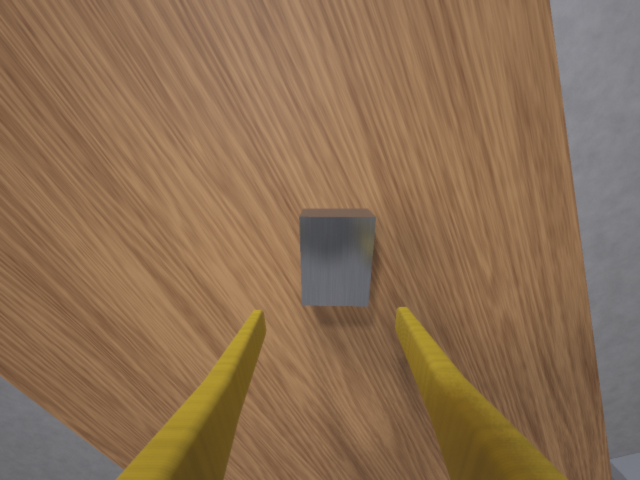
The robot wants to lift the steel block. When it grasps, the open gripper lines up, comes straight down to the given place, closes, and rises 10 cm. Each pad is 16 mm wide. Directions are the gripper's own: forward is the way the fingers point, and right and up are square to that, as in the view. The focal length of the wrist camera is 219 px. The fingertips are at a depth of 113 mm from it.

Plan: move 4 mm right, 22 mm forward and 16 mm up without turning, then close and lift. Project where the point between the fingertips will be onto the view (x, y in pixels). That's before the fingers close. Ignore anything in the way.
[334, 271]

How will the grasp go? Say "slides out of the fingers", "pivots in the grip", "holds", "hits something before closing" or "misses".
misses
